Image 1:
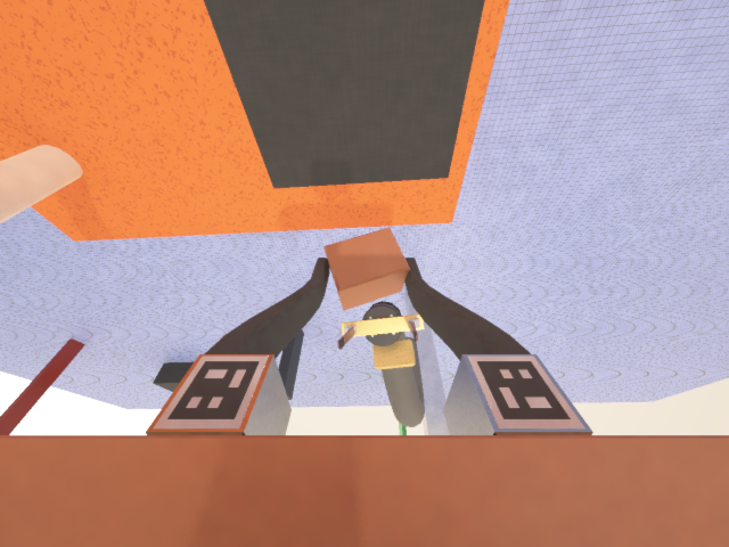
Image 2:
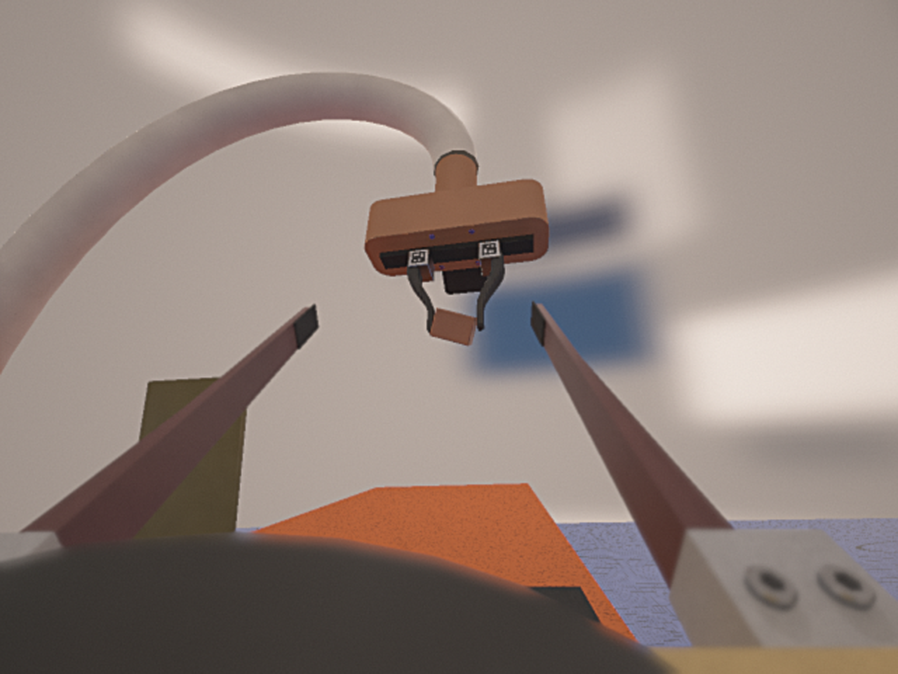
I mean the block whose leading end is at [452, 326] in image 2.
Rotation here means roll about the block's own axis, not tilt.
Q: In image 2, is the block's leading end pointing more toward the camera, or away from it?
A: toward
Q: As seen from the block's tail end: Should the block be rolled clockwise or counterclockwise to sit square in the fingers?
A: clockwise
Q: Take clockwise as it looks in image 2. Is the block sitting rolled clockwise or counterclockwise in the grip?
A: clockwise
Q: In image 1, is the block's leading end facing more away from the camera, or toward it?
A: away
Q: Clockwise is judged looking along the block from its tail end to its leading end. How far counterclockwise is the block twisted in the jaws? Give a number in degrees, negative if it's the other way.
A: 19.3
